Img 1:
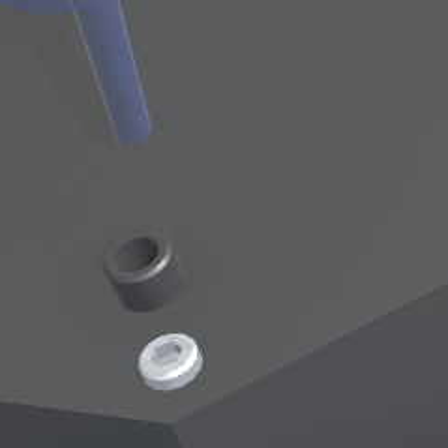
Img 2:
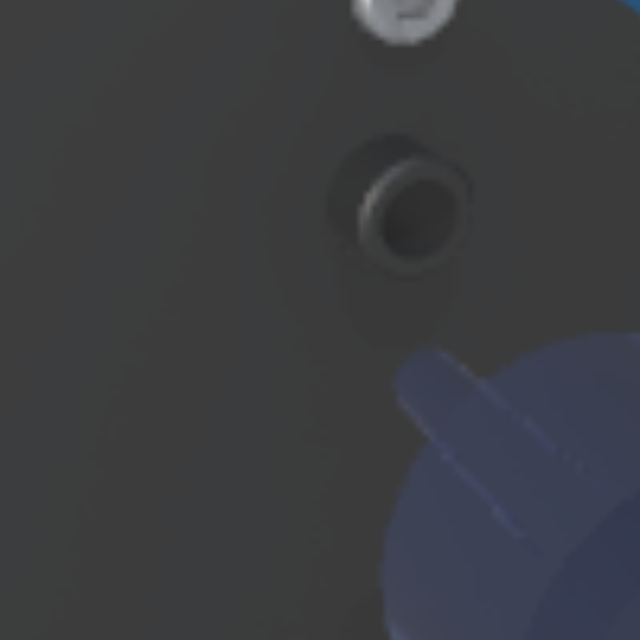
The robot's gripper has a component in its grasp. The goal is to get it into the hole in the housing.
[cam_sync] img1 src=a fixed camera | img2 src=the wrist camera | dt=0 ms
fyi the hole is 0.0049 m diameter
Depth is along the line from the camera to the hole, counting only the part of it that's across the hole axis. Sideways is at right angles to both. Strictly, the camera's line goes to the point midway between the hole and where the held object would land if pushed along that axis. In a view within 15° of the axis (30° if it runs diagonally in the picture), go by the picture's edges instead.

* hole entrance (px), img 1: (136, 254)
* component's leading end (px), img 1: (133, 132)
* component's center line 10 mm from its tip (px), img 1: (110, 53)
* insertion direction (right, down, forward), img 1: [0.25, 0.60, 0.76]
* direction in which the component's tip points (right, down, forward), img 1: [0.13, 0.61, 0.78]
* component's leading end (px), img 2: (426, 380)
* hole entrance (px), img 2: (420, 219)
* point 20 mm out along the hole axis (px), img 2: (589, 333)
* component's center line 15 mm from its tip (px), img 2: (526, 478)
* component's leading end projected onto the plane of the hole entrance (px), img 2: (343, 317)
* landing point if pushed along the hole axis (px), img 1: (168, 207)
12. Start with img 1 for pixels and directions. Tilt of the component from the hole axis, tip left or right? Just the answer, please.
left
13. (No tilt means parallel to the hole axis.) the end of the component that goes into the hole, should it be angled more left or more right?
right
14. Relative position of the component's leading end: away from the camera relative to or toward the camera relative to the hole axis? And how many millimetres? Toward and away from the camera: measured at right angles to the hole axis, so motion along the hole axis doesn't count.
4.7 mm away
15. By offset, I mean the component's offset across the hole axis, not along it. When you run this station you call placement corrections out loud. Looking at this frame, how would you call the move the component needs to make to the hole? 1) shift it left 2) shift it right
1
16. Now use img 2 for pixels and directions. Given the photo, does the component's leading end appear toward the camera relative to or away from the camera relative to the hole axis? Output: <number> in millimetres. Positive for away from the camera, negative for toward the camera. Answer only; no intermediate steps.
-0.3
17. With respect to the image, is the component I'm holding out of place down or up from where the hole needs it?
down
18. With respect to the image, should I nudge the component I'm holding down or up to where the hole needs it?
up
